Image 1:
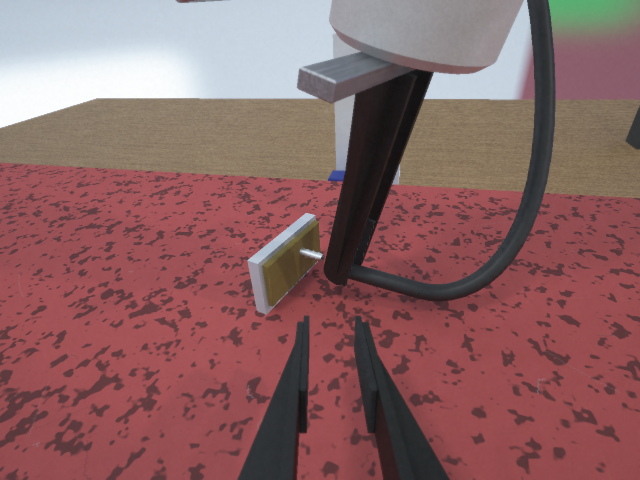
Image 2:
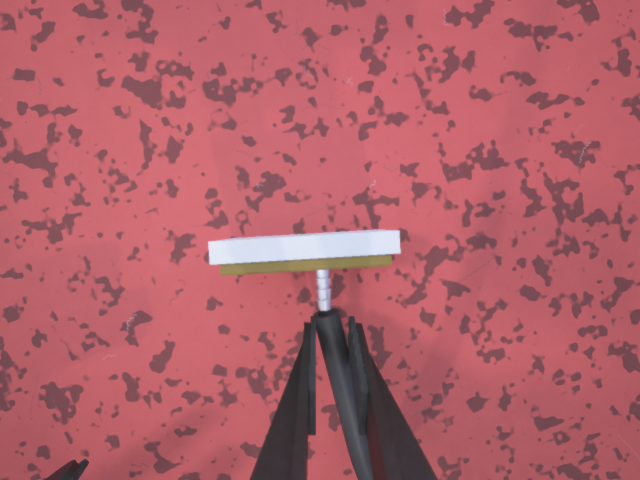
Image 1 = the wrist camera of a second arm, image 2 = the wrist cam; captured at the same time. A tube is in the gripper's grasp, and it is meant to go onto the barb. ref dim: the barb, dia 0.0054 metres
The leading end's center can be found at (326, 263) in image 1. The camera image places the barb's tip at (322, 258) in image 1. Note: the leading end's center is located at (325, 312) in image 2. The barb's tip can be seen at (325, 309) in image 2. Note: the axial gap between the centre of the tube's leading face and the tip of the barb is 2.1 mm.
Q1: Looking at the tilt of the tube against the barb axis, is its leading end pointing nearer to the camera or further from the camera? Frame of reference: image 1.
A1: nearer

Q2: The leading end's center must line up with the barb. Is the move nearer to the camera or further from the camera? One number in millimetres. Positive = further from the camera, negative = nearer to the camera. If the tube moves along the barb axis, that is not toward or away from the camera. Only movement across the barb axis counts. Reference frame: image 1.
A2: -2.4

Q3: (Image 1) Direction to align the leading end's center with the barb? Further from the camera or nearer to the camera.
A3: nearer
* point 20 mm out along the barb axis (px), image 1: (353, 267)
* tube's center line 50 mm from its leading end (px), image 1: (411, 288)
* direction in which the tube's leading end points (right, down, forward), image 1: [-0.94, -0.25, 0.24]
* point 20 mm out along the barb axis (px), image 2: (328, 367)
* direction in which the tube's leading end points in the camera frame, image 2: [-0.24, -0.96, -0.16]
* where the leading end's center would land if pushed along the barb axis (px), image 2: (325, 306)
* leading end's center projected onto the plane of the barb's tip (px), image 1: (322, 262)

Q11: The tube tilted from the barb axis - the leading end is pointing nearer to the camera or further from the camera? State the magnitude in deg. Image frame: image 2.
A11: nearer, 7 deg
